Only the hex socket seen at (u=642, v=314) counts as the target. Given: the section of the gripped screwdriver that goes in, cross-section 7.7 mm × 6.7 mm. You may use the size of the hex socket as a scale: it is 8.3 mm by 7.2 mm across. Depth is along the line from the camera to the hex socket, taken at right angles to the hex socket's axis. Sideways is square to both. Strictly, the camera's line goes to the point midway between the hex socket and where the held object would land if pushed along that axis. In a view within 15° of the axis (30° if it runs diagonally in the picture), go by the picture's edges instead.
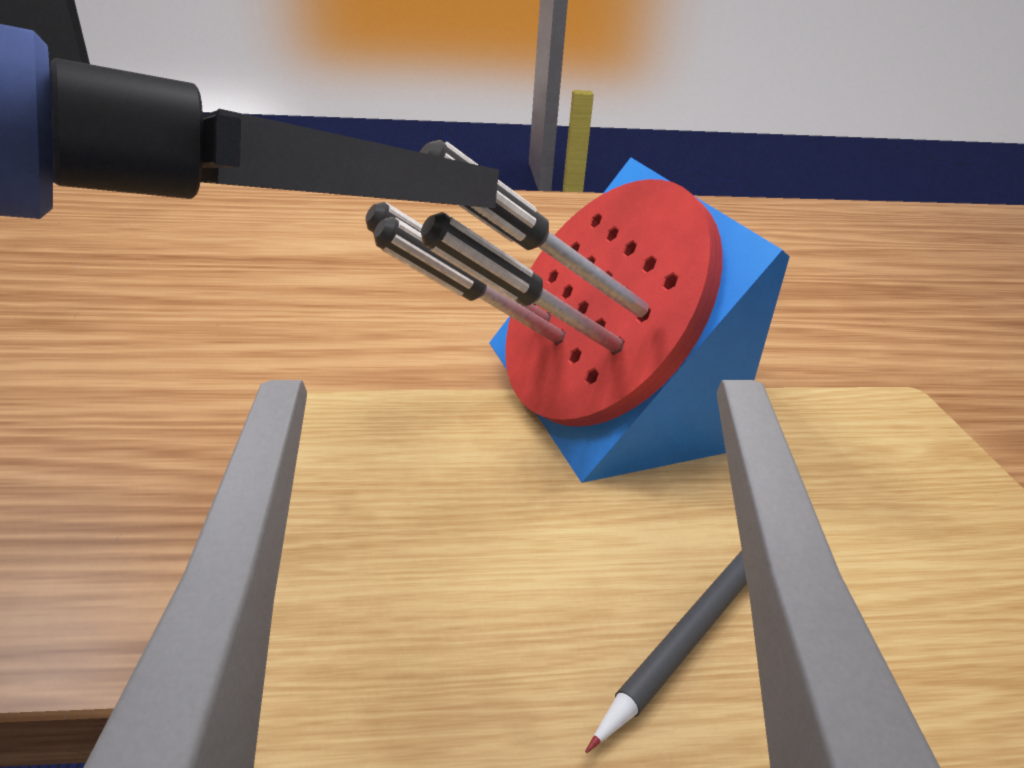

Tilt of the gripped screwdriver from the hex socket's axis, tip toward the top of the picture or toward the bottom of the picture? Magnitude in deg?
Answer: 0 deg
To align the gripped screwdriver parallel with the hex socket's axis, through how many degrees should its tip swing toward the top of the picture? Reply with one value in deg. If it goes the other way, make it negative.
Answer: 0
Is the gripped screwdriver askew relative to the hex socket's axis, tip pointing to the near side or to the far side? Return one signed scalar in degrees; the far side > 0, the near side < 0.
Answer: -3
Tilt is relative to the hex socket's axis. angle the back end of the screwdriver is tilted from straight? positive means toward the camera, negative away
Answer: -3°
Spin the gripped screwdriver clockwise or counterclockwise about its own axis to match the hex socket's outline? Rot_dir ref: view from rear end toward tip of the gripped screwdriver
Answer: Clockwise
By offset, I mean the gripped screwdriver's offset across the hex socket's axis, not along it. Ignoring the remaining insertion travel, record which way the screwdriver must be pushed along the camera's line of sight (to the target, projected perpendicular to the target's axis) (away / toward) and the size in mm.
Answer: Away, 10.3 mm
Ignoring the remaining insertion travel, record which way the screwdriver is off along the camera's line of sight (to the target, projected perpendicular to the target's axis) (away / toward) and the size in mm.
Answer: Toward, 10.3 mm
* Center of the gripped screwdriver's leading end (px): x=643, y=310
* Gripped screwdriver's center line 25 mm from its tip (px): x=606, y=284
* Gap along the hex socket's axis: 0.0101 m
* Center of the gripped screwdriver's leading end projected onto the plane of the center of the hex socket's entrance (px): x=656, y=320
